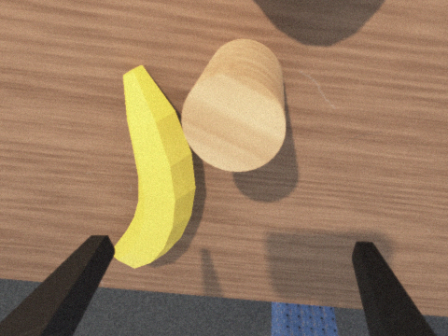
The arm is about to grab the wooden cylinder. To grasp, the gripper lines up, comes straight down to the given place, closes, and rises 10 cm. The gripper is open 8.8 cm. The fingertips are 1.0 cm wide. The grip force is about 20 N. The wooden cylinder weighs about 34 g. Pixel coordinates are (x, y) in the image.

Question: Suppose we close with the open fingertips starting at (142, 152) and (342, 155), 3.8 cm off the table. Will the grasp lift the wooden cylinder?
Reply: No
